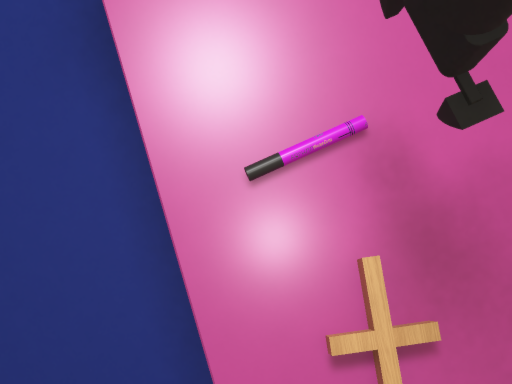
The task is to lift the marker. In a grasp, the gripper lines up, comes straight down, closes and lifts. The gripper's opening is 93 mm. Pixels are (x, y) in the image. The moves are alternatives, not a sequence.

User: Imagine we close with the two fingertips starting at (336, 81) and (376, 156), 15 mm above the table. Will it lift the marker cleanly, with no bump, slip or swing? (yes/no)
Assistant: no

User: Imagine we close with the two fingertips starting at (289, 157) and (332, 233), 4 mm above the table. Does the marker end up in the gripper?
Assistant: No.

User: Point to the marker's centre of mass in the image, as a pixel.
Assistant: (305, 148)

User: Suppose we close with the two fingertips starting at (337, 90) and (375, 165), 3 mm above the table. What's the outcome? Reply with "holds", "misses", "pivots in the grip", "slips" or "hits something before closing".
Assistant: holds

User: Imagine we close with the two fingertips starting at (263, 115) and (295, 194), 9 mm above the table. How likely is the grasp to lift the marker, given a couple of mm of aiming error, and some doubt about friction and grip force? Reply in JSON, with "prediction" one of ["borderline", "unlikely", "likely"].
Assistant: {"prediction": "borderline"}

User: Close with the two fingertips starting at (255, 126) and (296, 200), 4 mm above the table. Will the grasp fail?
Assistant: No.
